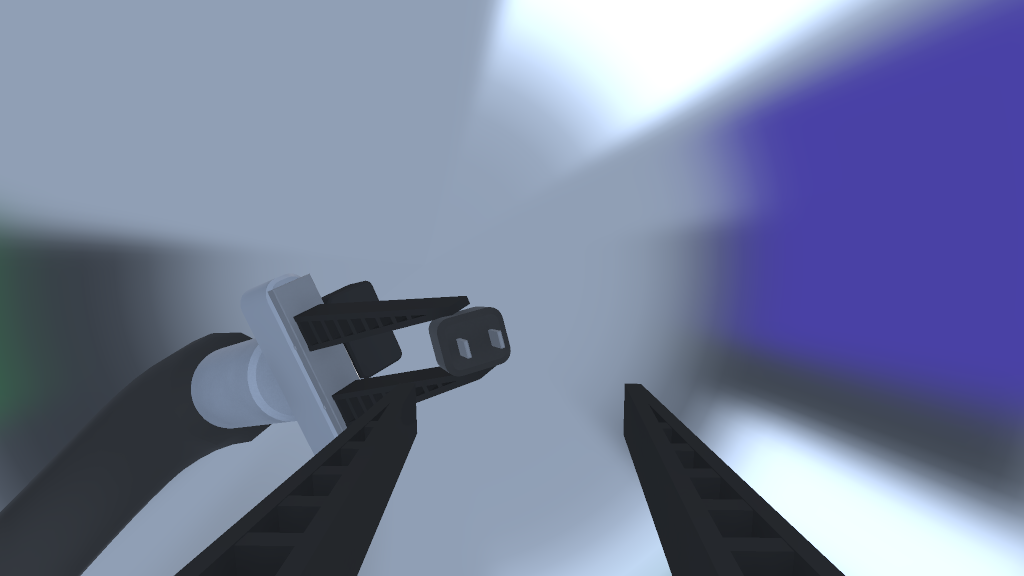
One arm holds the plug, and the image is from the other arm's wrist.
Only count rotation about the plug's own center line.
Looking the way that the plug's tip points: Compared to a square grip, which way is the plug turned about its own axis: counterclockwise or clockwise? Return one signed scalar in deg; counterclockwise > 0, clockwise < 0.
+10
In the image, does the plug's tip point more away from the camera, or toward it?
toward
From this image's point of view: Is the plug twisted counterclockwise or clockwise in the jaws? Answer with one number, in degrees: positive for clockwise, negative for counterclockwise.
+10
